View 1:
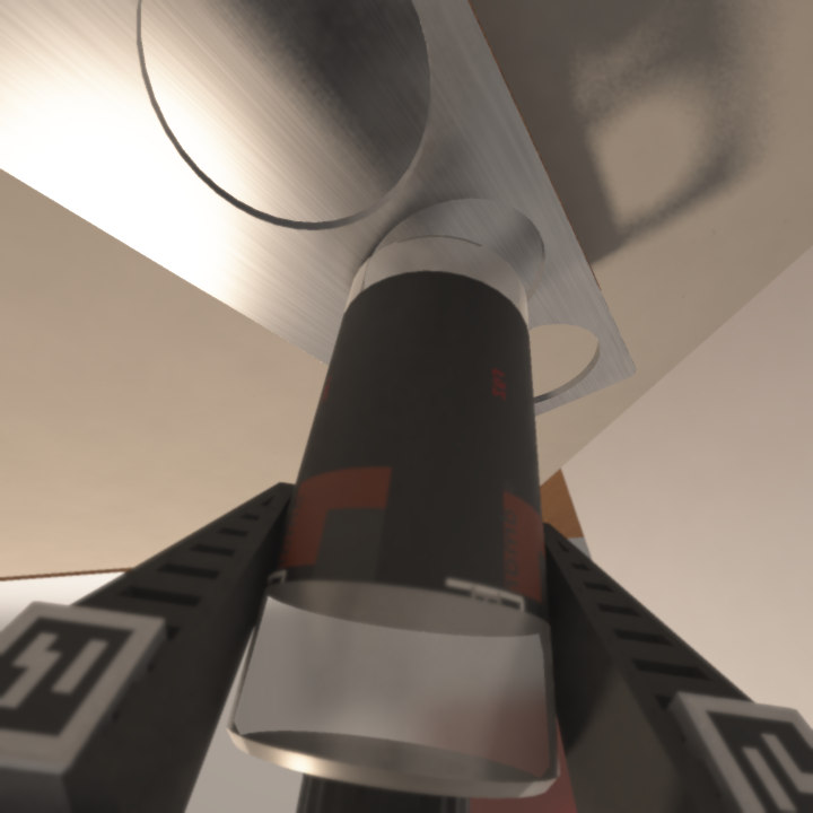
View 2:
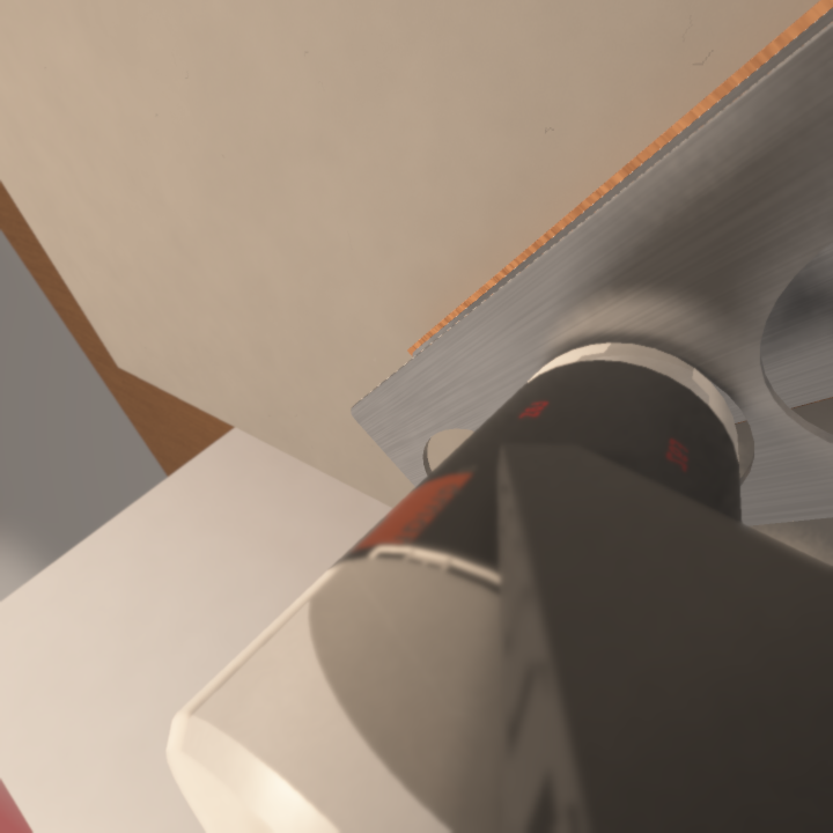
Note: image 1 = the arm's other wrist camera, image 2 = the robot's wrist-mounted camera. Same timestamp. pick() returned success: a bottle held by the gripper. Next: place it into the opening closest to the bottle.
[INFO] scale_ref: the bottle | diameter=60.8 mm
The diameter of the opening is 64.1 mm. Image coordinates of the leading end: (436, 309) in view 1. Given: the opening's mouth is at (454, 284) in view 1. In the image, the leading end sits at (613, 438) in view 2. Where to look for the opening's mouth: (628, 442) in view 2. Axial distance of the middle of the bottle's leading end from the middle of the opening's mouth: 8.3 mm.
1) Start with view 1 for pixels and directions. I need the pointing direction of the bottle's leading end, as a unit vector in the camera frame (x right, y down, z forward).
[0.11, -0.82, 0.56]
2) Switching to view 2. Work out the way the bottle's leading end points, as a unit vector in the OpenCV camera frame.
[0.54, -0.39, 0.74]
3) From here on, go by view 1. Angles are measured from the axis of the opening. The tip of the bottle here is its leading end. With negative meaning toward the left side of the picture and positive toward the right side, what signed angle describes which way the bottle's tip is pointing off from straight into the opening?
+12.3°
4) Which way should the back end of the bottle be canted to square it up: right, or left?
It should be canted right.
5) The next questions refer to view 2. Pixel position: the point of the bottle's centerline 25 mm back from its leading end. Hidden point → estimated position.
(594, 479)
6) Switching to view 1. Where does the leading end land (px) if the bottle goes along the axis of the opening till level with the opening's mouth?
(433, 293)
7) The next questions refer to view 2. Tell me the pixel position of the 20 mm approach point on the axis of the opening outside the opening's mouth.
(612, 484)
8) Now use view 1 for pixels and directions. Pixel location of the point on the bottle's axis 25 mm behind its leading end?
(430, 364)
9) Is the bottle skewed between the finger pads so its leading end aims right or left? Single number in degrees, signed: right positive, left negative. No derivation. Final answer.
0.0
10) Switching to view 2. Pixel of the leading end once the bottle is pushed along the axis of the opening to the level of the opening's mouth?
(619, 422)
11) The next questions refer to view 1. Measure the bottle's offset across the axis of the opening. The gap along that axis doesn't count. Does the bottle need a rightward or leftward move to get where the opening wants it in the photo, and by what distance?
Rightward, 8.0 mm
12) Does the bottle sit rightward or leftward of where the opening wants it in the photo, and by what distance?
Leftward, 8.0 mm
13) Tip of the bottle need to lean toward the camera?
Yes
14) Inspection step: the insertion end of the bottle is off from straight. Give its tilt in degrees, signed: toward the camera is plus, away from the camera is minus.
-5.0°
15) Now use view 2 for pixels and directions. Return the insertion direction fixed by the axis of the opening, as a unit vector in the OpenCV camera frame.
[0.54, -0.58, 0.61]
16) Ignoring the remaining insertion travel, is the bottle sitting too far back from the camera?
No.
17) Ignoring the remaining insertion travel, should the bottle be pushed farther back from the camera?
Yes.
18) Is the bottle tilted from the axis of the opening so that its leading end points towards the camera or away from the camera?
away
